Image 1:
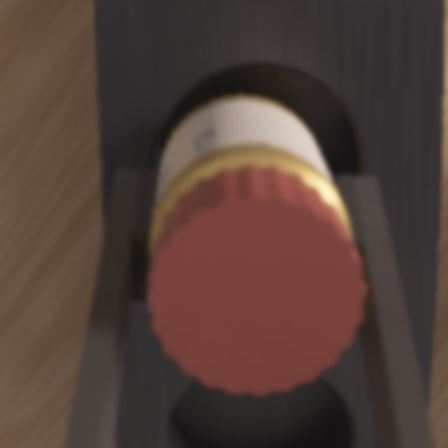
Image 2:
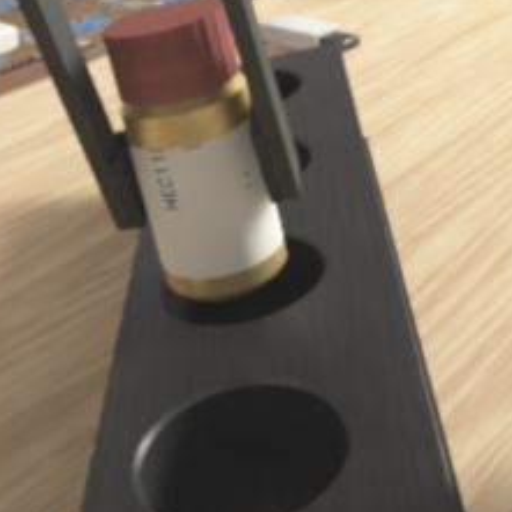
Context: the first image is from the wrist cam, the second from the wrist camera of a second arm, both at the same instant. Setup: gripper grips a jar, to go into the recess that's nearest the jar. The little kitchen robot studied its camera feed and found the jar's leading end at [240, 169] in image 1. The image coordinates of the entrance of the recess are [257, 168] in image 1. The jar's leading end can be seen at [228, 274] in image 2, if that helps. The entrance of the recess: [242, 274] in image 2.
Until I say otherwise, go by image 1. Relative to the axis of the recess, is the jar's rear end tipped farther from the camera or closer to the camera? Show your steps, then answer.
If it were straight, the jar would be seen about 18° from end-on
It's seen about 15° from end-on
Its rear end leans 18 - 15 = 3° closer to the camera, so its leading end points farther from the camera
Answer: closer

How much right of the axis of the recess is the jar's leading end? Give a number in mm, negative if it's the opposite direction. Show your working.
Leading end at [240, 169], recess at [257, 168]
Gap along the axis ≈ 0.6 mm
Pushed straight in, it lands at [240, 168]
Its miss has a component of 17.4 px left
Scale that way ≈ 6.97 px/mm
Offset = 17.4 / 6.97 = 2.5 mm
Answer: -2.5

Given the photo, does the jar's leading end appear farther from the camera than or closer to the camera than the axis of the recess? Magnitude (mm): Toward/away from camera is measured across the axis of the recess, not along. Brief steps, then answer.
Image 1: leading end at [240, 169], recess at [257, 168]
Image 2: leading end at [228, 274], recess at [242, 274]
Let g be the gap along the axis, d the offset away from image 1's camera, and s the offset to the right in image 1
s ≈ -2.5 mm
In image 1 it looks -0.1 mm out along the axis: 0.3 g + 0.95 d + 0.03 s = -0.1
In image 2 it looks 0.8 mm out along the axis: 0.87 g - 0.5 d - 0.04 s = 0.8
Solving: g = 0.7 mm, d = -0.2 mm
Answer: 0.2 mm closer
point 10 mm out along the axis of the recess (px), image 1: [259, 191]
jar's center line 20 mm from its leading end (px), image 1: [245, 210]
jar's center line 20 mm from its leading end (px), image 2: [203, 175]
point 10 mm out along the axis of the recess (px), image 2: [229, 227]
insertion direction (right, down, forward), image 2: [0.27, 0.90, 0.34]
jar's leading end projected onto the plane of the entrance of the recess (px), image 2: [229, 277]

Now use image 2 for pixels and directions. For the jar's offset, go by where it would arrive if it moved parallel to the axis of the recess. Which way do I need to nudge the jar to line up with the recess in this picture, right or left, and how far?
Right, 2.5 mm

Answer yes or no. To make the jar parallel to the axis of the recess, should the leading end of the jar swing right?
yes
